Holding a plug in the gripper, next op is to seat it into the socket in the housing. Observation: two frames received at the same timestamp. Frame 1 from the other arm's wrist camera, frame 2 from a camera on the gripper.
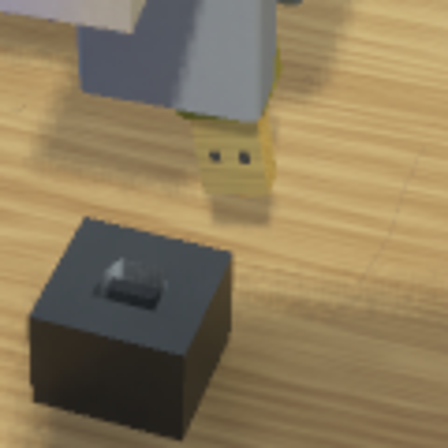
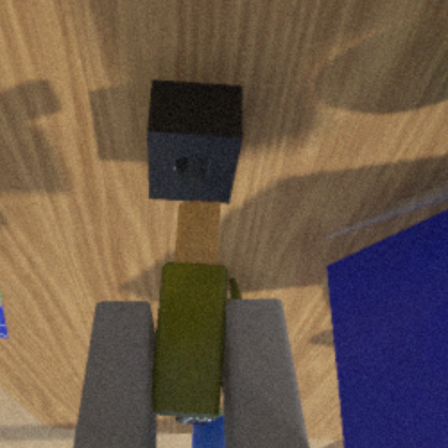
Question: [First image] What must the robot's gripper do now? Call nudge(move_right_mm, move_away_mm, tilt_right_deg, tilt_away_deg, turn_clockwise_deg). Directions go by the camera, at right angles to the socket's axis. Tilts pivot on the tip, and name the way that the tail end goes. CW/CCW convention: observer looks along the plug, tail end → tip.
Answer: nudge(-13.4, 5.6, 10, -5, 4)
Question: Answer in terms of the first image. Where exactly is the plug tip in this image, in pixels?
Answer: (243, 177)
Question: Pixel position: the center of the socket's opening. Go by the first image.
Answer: (132, 283)
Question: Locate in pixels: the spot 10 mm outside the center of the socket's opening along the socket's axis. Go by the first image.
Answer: (132, 225)
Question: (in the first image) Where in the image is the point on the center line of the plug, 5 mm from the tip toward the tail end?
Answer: (238, 143)
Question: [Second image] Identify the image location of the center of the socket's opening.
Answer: (191, 171)
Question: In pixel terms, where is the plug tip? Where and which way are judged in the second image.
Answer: (199, 211)
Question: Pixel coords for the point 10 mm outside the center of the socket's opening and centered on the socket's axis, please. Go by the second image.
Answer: (190, 206)
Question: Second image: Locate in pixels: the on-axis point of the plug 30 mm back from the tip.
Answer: (188, 375)
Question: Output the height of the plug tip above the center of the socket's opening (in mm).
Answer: 23.1 mm
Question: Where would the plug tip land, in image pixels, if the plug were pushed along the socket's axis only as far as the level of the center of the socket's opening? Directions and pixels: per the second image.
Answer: (202, 119)
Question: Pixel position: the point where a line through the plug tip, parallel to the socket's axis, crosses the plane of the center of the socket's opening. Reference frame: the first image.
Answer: (237, 316)
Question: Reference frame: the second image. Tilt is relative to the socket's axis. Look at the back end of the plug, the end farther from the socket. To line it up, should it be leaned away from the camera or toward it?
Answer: Toward it
